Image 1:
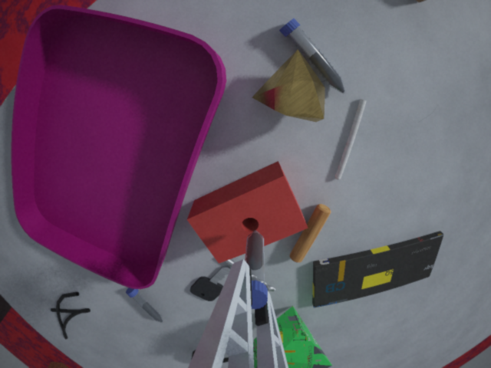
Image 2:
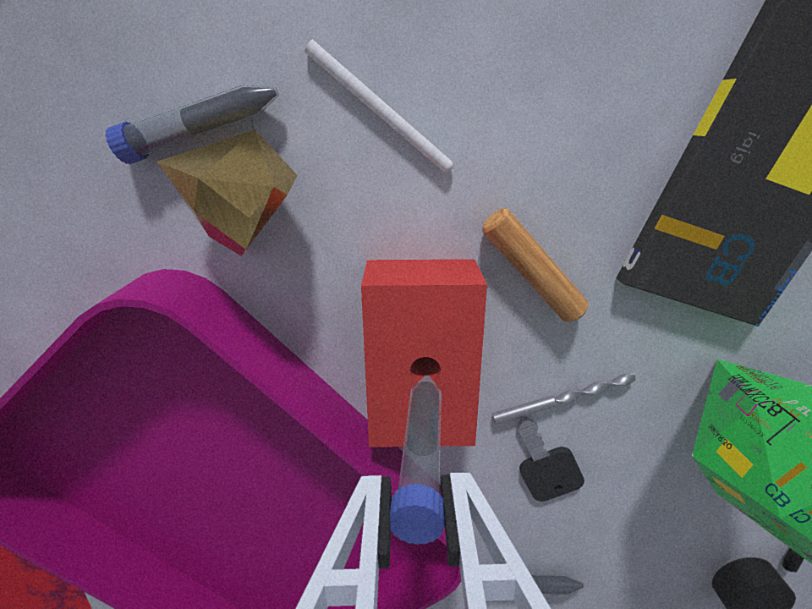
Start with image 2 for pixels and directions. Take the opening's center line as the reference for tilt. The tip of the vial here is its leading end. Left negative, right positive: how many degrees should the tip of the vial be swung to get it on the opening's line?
-5°
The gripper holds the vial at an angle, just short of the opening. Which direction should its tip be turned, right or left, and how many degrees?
Left, 5 degrees
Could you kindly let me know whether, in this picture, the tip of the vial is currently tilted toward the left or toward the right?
The tip is tilted toward the right.
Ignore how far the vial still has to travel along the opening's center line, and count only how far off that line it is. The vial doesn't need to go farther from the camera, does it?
Yes, it does.
